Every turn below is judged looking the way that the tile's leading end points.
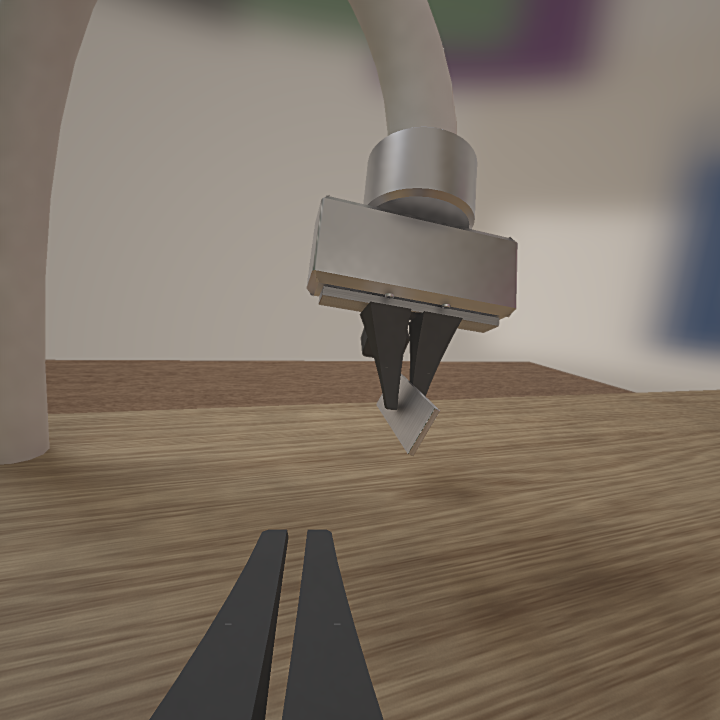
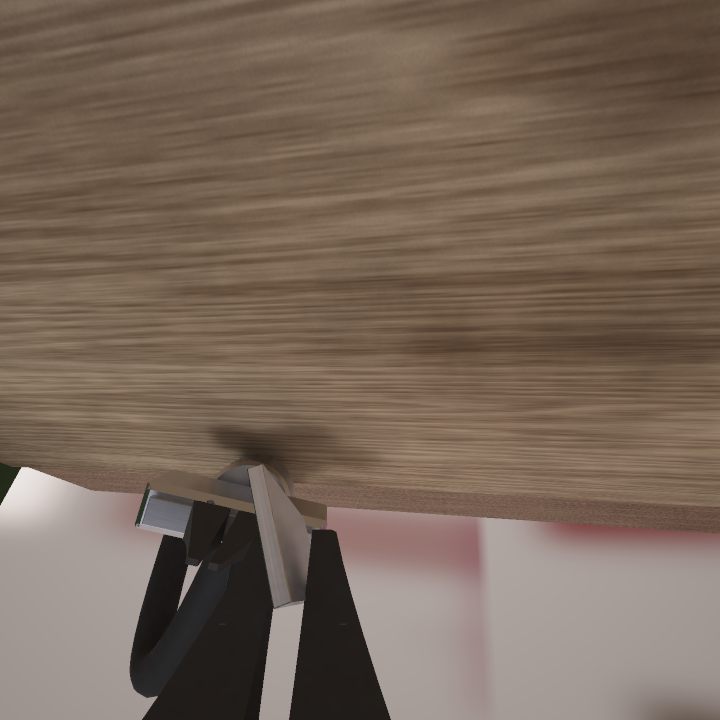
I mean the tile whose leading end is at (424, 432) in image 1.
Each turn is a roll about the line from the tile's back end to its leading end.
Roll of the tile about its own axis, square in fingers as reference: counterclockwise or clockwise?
Counterclockwise
